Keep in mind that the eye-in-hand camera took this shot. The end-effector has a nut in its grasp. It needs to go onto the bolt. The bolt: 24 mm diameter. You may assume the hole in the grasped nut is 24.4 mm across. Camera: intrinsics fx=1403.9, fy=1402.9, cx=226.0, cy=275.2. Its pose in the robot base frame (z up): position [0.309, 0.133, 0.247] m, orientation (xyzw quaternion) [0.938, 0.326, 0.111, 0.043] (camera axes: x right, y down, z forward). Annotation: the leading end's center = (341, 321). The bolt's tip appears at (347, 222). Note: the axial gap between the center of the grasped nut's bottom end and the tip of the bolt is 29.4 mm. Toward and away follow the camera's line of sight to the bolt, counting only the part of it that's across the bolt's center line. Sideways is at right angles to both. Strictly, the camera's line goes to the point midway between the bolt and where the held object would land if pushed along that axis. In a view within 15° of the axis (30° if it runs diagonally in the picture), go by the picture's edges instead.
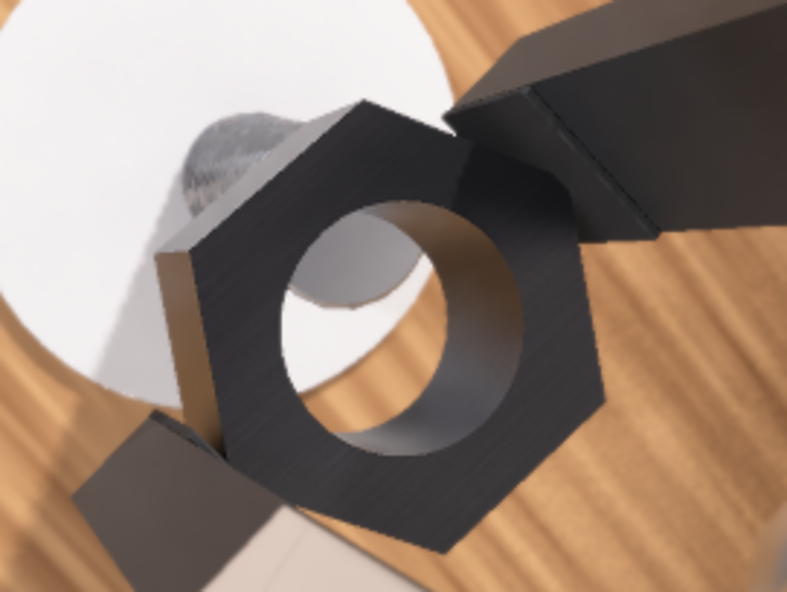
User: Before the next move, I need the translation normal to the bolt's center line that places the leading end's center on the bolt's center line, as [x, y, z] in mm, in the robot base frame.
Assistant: [2.0, 11.1, 0.0]

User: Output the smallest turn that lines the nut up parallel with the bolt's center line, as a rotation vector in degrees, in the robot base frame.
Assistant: [8, 4, 0]

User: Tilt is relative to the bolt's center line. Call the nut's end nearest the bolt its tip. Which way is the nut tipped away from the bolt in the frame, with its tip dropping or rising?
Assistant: dropping

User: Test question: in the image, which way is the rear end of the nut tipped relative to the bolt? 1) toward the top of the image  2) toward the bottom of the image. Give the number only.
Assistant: 1

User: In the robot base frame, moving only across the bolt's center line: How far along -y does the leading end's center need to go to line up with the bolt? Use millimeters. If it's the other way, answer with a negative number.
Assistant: -11.1

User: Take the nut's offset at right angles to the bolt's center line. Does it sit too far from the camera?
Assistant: No.

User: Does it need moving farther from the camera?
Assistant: Yes.

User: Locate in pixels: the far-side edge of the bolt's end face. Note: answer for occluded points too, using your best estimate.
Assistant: (416, 260)

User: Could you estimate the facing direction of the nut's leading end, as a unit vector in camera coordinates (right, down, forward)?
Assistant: [-0.21, 0.00, 0.98]

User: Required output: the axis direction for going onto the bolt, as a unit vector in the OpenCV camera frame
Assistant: [-0.18, -0.15, 0.97]

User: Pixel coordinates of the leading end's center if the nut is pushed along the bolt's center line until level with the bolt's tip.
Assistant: (282, 280)

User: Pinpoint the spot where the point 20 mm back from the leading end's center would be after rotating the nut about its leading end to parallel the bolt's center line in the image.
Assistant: (396, 360)
